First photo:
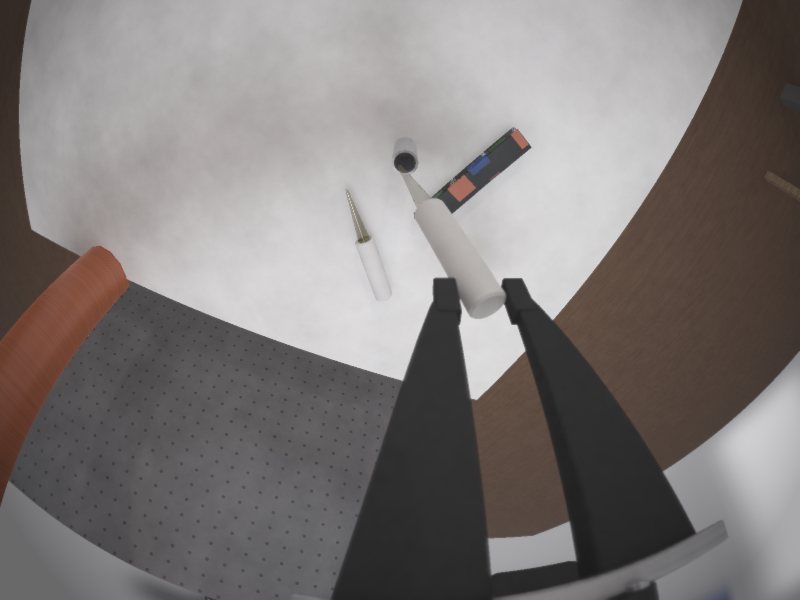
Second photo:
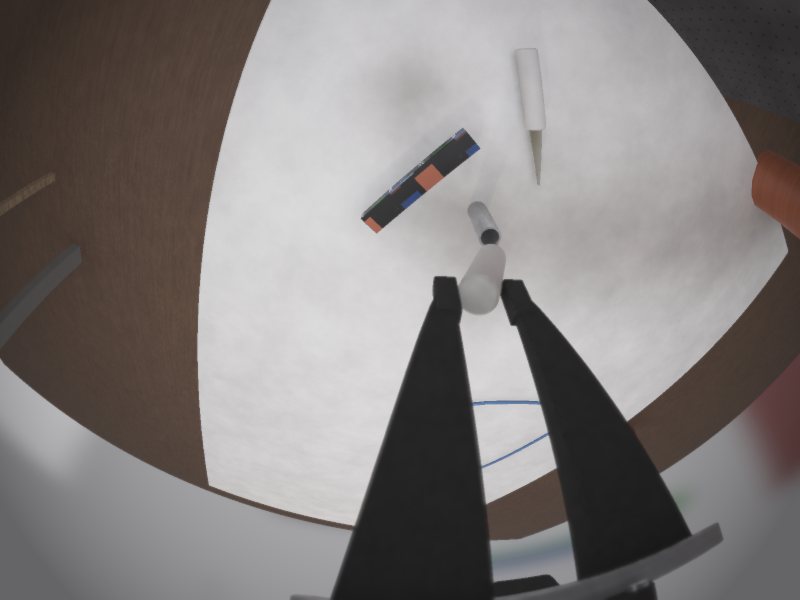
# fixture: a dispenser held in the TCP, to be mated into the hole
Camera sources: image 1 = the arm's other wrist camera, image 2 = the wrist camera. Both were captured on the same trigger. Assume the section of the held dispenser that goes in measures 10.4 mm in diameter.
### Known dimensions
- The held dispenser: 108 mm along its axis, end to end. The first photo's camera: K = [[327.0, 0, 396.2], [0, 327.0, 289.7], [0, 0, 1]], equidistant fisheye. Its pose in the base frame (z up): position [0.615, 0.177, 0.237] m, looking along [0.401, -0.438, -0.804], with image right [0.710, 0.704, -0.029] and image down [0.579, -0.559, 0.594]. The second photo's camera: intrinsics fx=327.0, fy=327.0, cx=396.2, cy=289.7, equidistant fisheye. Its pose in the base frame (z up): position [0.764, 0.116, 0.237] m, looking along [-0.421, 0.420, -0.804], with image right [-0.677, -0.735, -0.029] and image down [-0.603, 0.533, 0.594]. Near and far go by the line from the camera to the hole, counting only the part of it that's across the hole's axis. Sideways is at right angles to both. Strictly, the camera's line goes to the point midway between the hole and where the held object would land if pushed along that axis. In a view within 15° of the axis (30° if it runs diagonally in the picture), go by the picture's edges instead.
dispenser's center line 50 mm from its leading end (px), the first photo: [432, 215]
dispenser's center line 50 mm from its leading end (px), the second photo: [490, 259]
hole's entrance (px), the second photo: [490, 237]
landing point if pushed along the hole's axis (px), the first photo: [399, 163]
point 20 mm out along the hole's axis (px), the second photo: [496, 251]

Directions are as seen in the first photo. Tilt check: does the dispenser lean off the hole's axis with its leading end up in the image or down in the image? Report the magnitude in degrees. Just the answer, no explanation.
up, 14°
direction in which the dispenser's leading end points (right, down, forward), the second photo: [0.35, -0.32, 0.88]
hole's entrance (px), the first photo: [404, 162]

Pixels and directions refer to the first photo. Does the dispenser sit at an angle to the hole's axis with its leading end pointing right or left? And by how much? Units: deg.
left, 20°

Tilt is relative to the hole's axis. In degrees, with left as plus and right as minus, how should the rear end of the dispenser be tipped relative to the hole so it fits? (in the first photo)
+20°
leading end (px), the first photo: [399, 166]
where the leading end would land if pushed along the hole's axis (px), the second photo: [494, 237]
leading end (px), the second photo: [496, 242]
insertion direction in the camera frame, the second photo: [0.03, -0.59, 0.80]
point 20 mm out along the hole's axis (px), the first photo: [404, 171]
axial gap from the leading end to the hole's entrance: 8 mm

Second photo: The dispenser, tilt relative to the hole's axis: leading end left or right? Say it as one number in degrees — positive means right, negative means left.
8
